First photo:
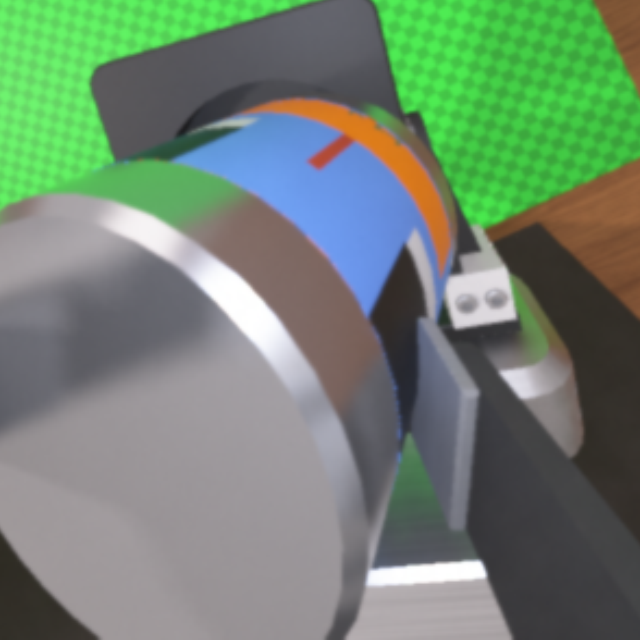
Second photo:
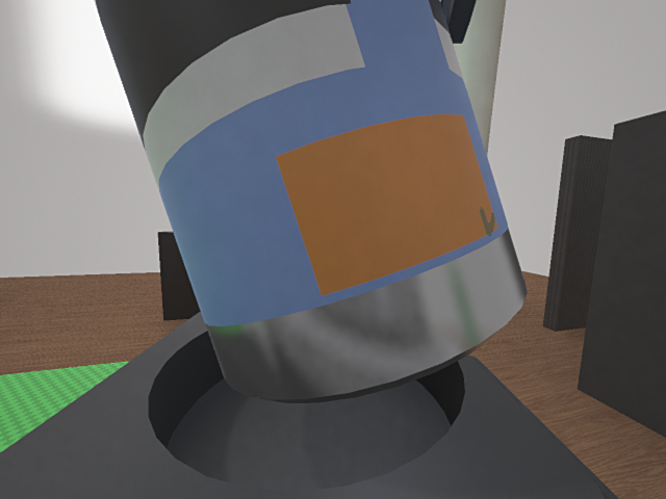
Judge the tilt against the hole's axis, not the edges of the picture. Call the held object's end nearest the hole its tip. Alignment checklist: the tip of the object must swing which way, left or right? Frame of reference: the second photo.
left
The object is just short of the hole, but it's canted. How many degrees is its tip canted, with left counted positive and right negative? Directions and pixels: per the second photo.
-18°
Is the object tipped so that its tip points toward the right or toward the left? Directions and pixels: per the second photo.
Its tip points toward the right.
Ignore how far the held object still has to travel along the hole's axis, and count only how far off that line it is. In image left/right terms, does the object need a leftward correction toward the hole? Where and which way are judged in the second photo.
Yes
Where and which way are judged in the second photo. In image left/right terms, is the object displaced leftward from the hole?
No
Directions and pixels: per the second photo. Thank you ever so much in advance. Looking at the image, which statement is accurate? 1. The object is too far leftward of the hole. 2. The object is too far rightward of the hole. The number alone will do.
2
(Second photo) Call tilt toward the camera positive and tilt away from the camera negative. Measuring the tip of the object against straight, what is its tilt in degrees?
+5°
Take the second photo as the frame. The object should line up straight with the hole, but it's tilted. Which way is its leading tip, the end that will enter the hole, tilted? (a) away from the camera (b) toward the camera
b
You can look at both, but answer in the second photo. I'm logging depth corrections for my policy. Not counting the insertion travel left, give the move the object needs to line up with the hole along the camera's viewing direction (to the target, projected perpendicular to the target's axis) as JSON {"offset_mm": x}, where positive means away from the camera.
{"offset_mm": 2.3}
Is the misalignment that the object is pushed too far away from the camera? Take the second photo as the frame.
No
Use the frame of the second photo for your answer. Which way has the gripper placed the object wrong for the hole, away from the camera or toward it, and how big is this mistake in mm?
Toward the camera, 2.3 mm.
